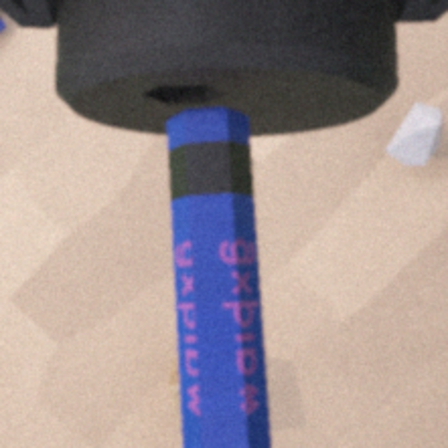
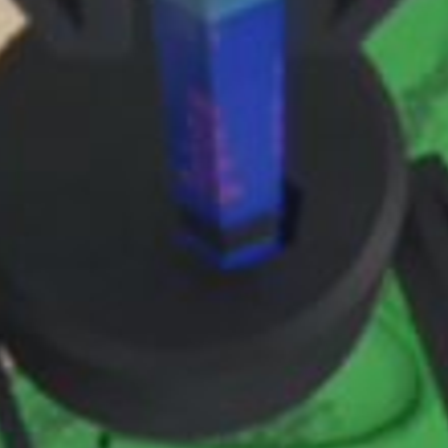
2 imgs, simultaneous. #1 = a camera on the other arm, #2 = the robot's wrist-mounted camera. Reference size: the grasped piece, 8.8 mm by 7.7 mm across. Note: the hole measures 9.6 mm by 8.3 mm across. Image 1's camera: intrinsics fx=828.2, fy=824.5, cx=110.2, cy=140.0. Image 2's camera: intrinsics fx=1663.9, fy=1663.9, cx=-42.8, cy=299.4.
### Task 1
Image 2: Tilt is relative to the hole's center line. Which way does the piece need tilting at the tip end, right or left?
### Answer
Left

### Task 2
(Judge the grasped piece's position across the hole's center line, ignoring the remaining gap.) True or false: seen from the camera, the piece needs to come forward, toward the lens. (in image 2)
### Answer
False

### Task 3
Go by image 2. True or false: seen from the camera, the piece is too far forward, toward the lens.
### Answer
True

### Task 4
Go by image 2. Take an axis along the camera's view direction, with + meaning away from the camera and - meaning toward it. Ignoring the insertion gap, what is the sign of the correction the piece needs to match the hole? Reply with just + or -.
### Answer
+

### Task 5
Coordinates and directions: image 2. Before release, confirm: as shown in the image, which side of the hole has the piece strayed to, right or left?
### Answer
Left

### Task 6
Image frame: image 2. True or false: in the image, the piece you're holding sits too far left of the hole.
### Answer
True

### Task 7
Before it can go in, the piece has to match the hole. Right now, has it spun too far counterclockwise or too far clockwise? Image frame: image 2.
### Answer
counterclockwise
